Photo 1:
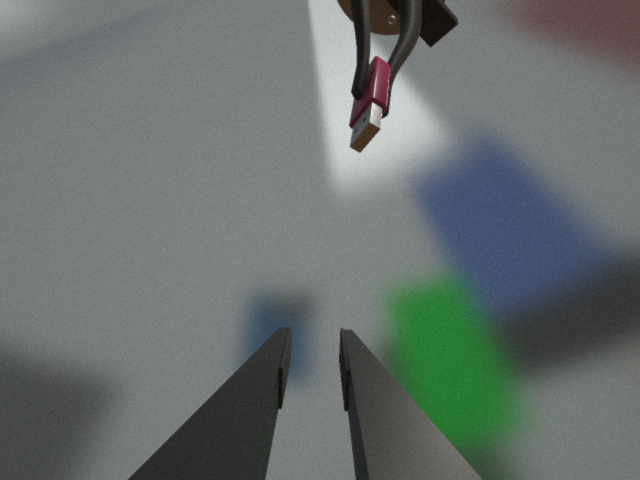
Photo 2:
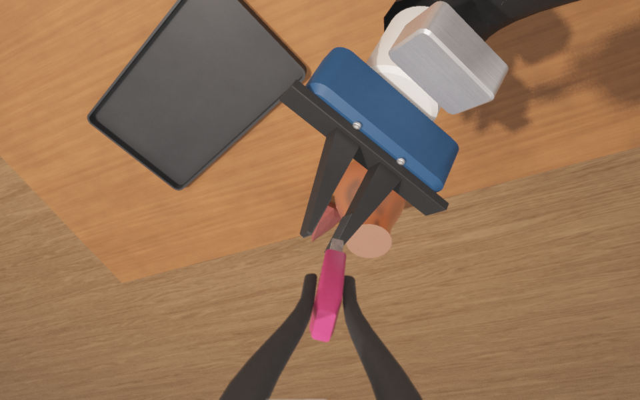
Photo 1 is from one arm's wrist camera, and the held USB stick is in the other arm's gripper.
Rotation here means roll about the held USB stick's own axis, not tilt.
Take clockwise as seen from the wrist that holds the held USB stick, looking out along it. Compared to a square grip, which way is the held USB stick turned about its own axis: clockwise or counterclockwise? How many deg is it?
10° clockwise

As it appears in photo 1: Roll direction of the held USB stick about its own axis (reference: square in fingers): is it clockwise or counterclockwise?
Counterclockwise
